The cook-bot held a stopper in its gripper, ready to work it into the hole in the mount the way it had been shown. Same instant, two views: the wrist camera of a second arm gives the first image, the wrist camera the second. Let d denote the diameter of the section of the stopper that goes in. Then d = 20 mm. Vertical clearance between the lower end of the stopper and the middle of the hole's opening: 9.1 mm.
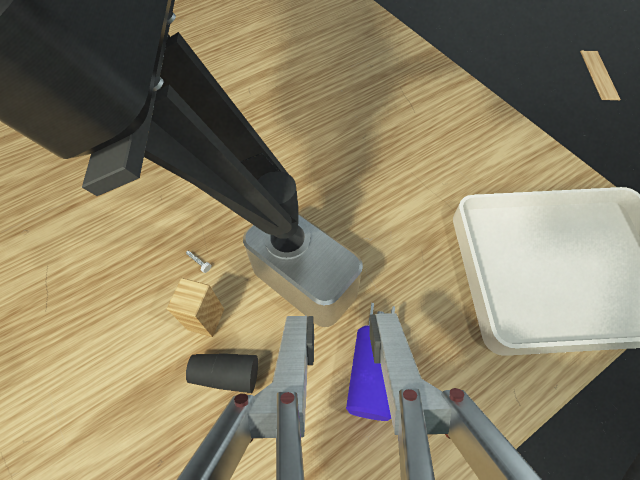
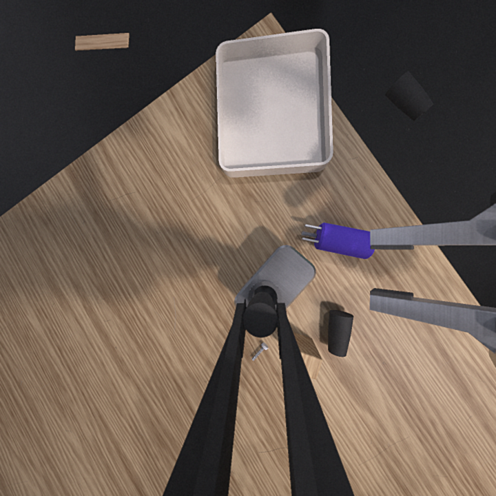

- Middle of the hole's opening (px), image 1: (287, 237)
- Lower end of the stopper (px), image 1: (284, 226)
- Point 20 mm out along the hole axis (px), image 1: (284, 219)
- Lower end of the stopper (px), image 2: (262, 302)
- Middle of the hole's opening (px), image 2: (264, 297)
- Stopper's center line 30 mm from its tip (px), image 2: (260, 315)
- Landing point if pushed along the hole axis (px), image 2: (262, 299)
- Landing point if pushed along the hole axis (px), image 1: (285, 234)

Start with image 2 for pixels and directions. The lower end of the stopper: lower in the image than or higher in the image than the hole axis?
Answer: Lower

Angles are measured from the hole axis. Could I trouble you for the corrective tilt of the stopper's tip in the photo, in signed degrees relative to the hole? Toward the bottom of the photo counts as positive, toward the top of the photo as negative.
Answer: +2°

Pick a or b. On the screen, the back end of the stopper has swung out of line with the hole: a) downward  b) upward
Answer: a

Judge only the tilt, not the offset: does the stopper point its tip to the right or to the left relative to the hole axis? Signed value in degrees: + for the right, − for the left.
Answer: 0
